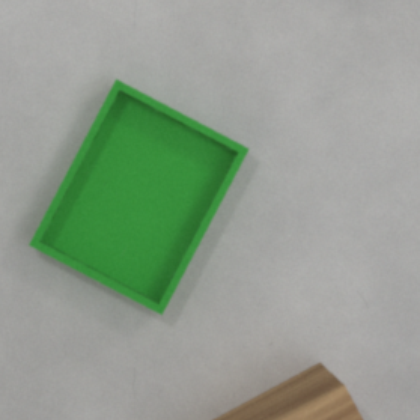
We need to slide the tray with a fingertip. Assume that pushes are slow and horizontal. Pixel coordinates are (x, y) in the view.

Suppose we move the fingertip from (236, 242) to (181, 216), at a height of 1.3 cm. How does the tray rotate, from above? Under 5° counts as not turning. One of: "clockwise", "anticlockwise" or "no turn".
no turn
